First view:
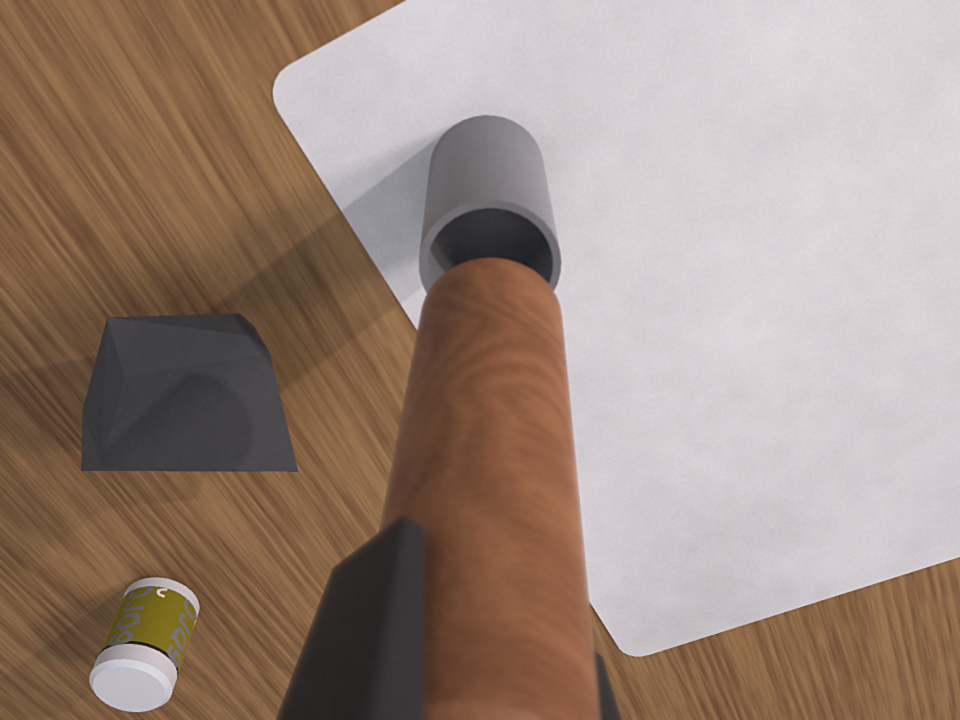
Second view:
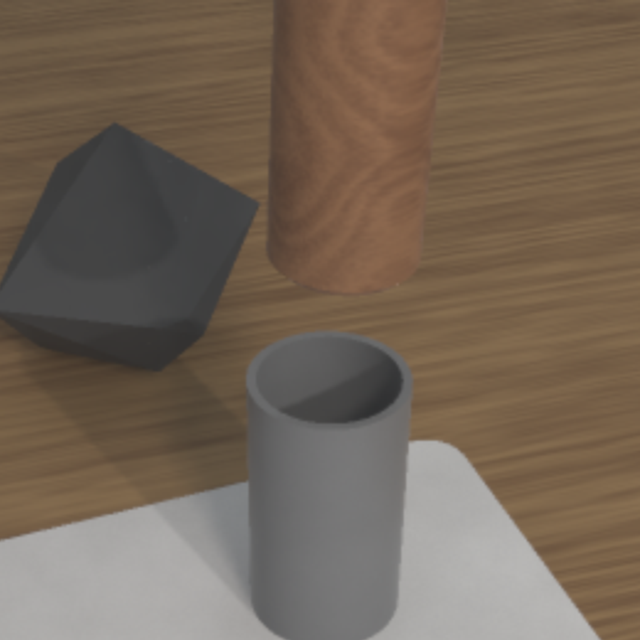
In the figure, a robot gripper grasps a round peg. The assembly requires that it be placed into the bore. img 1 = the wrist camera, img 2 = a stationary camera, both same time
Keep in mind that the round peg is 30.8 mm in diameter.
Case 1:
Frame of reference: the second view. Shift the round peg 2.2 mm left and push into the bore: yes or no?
No. Tilt the round peg's tail end 2° toward the camera, pivoting on its tip. Then make that move, and push it straight in.
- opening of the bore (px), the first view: [490, 266]
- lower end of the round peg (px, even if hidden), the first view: [491, 318]
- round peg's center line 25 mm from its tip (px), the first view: [488, 379]
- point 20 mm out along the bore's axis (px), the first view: [491, 306]
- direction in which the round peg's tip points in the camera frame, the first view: [0.04, -0.52, 0.85]
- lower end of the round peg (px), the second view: [343, 261]
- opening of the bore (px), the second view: [329, 378]
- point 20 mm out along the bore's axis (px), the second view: [331, 298]
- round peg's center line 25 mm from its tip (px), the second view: [350, 144]
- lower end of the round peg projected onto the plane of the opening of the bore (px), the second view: [339, 378]
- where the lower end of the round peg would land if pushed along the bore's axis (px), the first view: [489, 258]
